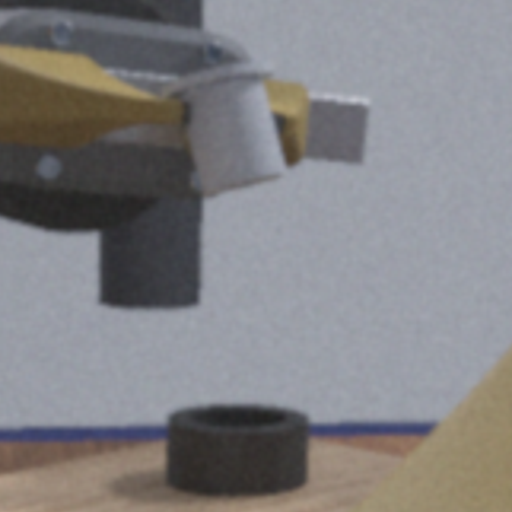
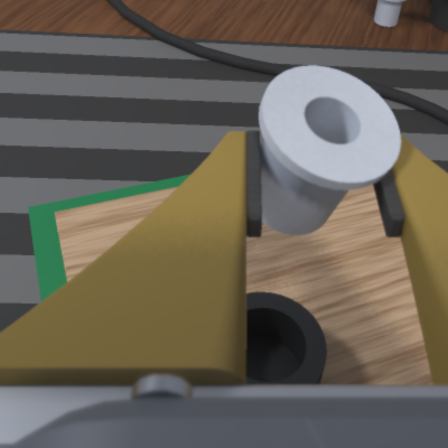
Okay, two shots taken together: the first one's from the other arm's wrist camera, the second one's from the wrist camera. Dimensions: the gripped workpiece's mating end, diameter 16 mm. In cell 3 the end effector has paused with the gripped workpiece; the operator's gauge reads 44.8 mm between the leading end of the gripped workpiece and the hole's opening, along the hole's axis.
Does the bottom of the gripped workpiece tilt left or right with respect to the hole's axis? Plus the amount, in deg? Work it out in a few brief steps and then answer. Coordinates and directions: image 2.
Bottom at [288, 193]
20 mm back along its center line: [329, 124]
If it were straight, that would be at [303, 98]
The difference has a component of 29.6 px right
At about 6.63 px/mm, that's 29.6 / 6.63 = 4.5 mm
Its top leans asin(4.5 / 20) = 13° that way, so its bottom points left
=> 13° left
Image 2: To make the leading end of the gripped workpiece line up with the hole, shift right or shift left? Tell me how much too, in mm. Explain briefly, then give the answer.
Bottom at [288, 193], hole at [265, 342]
Gap along the axis ≈ 44.8 mm
Pushed straight in, it lands at [265, 345]
Its miss has a component of 0.7 px right
Scale that way ≈ 4.6 px/mm
Offset = 0.7 / 4.6 = 0.2 mm
=> 0.2 mm left
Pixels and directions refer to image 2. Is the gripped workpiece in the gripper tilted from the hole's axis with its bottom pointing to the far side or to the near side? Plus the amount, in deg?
13° to the far side
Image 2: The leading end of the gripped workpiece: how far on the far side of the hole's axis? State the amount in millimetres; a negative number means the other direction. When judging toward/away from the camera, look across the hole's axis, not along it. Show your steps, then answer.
Image 2: bottom at [288, 193], hole at [265, 342]
Image 1: bottom at [245, 184], hole at [239, 417]
Let g be the gap along the axis, d the offset away from image 2's camera, and s the offset to the right in image 2
s ≈ 0.1 mm
In image 2 it looks 24.6 mm out along the axis: 0.56 g + 0.83 d = 24.6
In image 1 it looks 44.0 mm out along the axis: 0.98 g - 0.2 d - 0.06 s = 44.0
Solving: g = 44.8 mm, d = -0.6 mm
=> -0.6
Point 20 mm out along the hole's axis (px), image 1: [242, 314]
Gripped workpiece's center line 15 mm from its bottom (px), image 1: [225, 108]
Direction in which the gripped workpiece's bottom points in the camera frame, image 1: [0.26, 0.97, -0.03]
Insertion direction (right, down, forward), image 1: [-0.05, 1.00, 0.07]
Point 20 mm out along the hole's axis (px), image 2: [274, 283]
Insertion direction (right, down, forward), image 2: [-0.07, 0.81, 0.57]
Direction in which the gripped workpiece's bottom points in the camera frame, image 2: [-0.25, 0.61, 0.75]
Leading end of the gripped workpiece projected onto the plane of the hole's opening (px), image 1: [237, 417]
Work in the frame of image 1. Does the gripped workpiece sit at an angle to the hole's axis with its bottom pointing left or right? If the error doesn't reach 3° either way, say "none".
Right
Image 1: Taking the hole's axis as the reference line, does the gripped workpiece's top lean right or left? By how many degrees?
16° left
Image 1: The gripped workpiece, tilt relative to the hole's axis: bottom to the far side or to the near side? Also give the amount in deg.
9° to the near side
